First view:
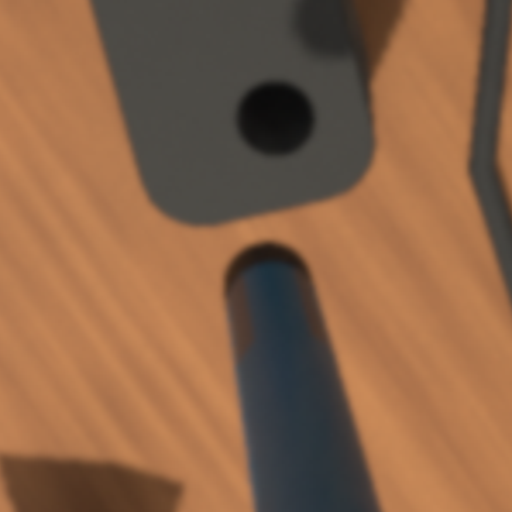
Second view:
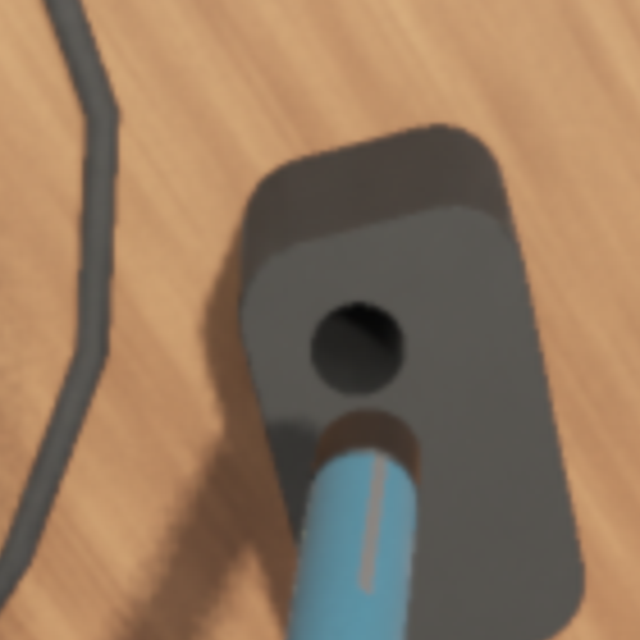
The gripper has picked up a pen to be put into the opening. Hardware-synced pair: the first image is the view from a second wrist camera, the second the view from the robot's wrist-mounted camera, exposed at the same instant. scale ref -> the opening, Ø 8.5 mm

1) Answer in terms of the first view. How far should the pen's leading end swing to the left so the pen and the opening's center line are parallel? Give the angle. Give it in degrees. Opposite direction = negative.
-4

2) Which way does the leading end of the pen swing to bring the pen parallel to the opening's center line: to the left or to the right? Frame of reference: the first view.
right

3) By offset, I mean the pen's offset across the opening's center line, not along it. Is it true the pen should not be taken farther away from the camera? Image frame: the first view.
Yes

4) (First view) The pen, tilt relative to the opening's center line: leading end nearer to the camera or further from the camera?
further
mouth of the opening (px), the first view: (275, 118)
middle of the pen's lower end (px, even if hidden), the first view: (267, 281)
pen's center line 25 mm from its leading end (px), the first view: (285, 366)
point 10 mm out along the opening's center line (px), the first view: (273, 146)
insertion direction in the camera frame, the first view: [0.09, -0.27, 0.96]
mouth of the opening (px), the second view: (357, 349)
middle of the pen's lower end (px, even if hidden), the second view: (369, 452)
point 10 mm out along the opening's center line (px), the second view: (360, 388)
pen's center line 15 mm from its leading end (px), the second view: (356, 545)
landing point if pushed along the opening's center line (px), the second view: (358, 300)
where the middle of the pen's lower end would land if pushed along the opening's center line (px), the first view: (276, 158)

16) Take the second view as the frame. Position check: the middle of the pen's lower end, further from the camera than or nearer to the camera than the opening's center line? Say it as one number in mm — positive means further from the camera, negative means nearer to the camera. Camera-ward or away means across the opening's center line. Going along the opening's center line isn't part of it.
-4.4

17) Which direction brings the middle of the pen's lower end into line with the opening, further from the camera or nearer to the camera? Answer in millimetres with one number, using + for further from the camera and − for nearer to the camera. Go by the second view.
4.4
